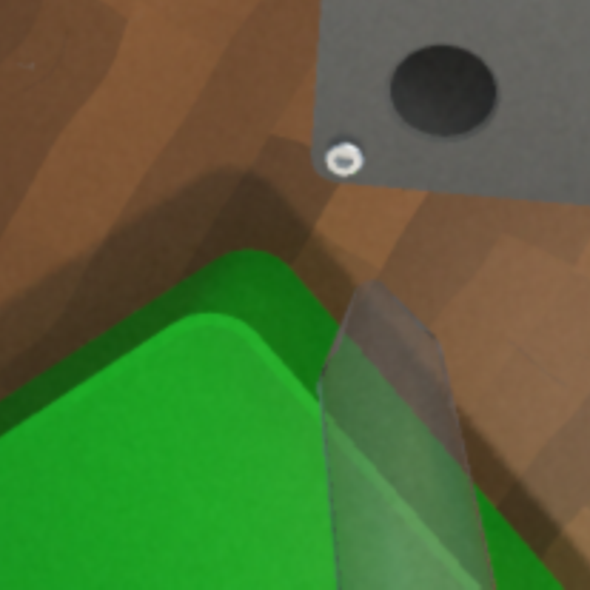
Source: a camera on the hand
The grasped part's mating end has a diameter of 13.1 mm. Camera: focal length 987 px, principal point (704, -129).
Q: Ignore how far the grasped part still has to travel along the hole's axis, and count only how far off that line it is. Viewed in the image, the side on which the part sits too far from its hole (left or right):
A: Left
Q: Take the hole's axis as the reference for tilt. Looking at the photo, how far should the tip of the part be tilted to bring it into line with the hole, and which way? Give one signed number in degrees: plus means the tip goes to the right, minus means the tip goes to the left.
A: 20°
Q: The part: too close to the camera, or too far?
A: Too far
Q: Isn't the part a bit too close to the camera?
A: No
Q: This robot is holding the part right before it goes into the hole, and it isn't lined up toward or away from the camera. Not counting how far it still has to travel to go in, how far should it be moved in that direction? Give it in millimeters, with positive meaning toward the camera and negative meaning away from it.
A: +2.1 mm
